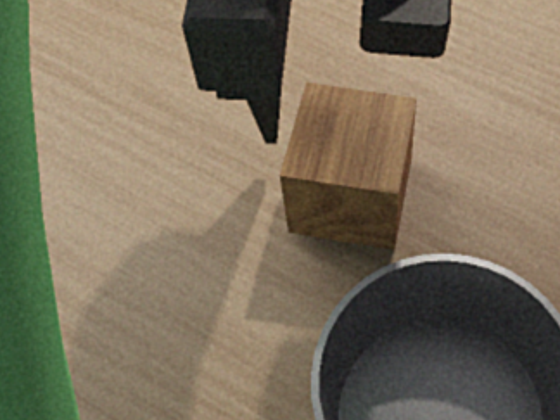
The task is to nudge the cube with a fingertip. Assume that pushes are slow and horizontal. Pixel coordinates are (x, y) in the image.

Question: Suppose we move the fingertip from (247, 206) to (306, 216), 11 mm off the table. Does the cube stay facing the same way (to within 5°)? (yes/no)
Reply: no
